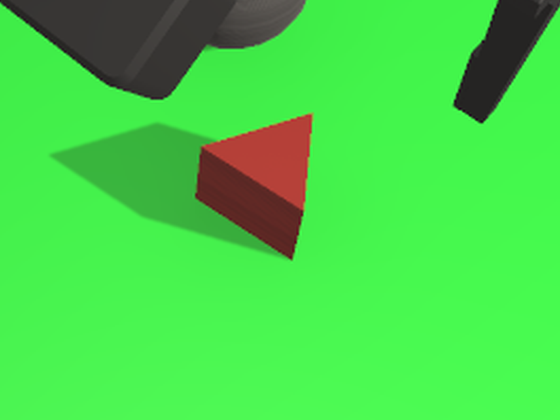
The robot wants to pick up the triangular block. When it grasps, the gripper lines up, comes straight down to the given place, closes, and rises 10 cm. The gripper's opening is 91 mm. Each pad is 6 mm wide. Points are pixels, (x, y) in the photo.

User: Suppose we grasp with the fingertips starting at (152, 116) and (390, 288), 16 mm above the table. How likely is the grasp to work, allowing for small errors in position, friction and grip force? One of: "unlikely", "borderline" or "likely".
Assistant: borderline
